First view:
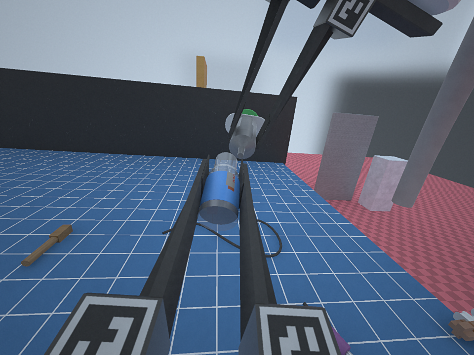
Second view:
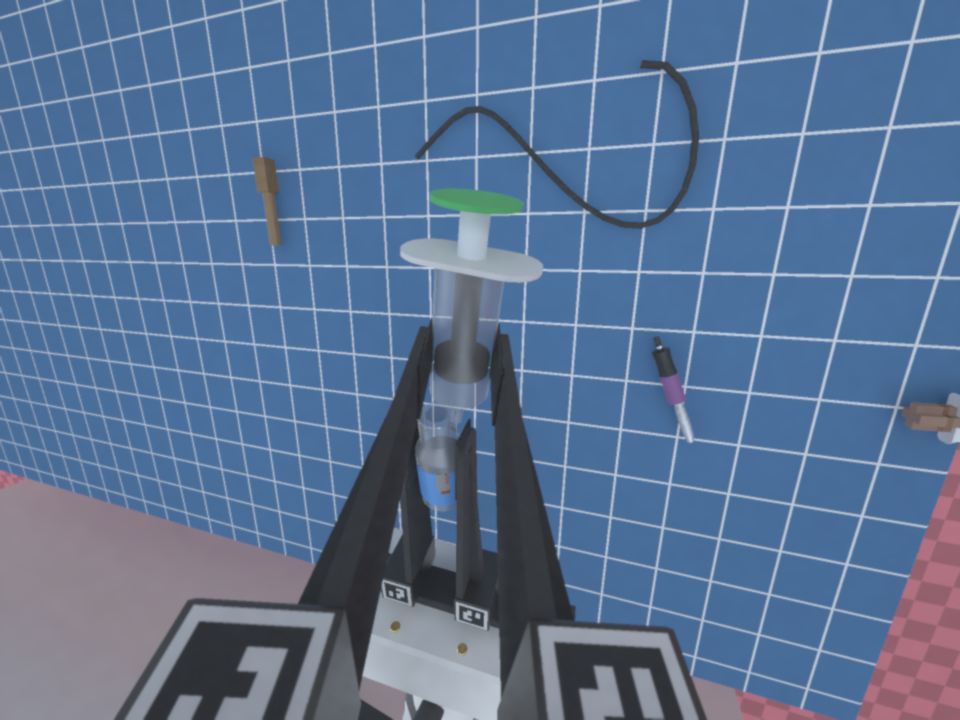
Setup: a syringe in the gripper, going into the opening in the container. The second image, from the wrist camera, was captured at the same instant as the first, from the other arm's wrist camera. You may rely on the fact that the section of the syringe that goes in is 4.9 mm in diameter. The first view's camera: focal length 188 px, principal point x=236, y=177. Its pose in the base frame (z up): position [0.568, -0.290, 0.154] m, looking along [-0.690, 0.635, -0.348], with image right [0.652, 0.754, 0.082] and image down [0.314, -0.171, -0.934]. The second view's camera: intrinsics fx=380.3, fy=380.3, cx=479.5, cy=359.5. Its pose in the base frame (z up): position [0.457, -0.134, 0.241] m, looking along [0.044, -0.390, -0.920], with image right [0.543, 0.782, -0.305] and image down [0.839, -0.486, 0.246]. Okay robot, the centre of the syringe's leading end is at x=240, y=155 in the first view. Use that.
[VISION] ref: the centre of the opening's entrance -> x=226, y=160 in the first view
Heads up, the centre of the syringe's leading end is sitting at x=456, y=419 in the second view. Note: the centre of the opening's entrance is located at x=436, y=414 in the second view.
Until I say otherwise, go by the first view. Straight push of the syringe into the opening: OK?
No. Swing the syringe's rear end 4 deg to the left and 6 deg nearer to the camera, pivoting on its tip. Shift the syringe 9 mm to the left and 3 mm further from the camera. Then push it straight in.
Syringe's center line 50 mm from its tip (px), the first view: x=245, y=129
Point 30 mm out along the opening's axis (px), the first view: x=229, y=139
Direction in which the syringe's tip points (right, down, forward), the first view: [-0.11, 0.56, -0.82]
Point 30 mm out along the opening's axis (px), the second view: x=430, y=348
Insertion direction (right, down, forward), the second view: [0.00, 0.80, 0.60]
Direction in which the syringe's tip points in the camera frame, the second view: [-0.10, 0.84, 0.53]
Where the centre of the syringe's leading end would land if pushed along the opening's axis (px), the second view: x=456, y=426
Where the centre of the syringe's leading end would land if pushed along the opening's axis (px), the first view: x=240, y=158
